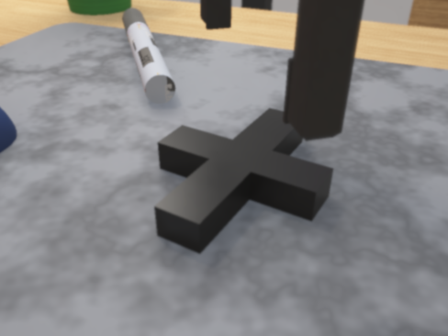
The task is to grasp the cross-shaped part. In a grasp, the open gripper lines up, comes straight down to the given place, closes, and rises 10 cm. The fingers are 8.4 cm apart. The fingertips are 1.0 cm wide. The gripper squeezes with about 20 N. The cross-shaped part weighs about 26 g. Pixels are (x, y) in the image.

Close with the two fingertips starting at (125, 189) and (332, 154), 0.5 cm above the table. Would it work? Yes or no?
Yes
